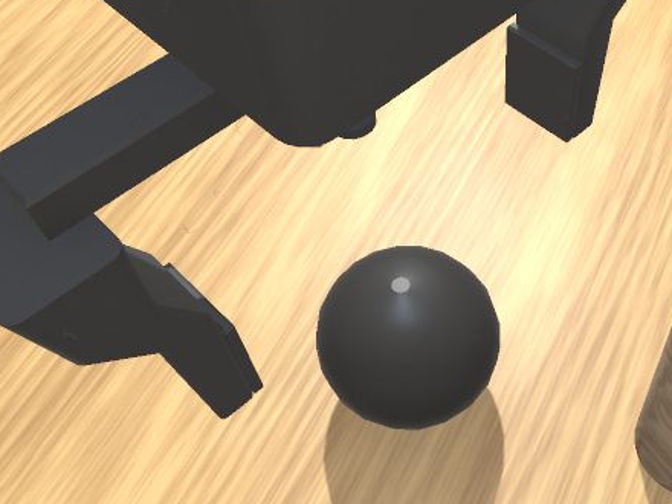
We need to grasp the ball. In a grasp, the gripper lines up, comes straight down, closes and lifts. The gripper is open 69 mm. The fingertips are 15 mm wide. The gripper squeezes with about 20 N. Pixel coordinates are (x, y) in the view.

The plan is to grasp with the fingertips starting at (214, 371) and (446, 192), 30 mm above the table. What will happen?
It slips out as the fingers close.
